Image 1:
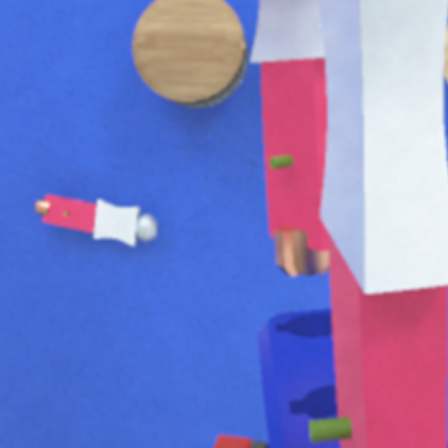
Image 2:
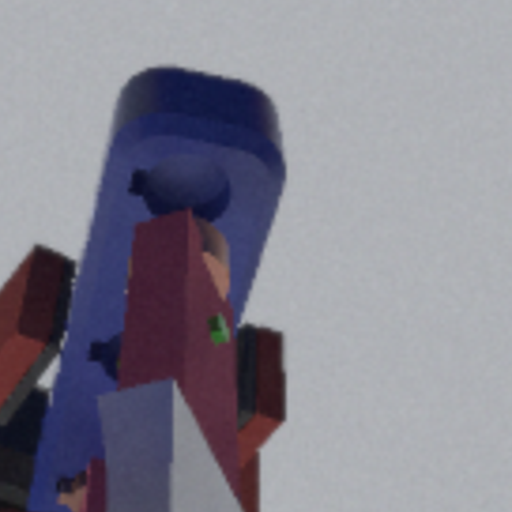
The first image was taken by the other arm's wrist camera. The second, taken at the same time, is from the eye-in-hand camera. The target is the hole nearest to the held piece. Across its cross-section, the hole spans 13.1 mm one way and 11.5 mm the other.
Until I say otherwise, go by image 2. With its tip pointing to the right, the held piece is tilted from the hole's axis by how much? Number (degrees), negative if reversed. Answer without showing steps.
0
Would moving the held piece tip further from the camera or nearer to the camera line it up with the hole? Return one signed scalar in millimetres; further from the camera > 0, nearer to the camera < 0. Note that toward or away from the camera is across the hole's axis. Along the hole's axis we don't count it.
0
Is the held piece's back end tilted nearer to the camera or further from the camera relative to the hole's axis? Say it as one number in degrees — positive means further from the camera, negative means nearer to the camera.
0
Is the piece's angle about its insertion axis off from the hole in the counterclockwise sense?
Yes.
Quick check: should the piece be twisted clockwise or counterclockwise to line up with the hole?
clockwise
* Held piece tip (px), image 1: (310, 268)
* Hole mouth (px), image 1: (314, 325)
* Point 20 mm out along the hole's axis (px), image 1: (308, 224)
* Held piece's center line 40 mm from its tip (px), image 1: (300, 50)
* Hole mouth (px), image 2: (187, 192)
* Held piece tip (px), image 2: (185, 242)
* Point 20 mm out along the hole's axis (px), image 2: (185, 283)
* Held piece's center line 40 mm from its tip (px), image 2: (179, 482)
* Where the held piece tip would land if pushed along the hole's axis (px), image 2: (186, 192)
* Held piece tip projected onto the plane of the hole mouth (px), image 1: (314, 325)
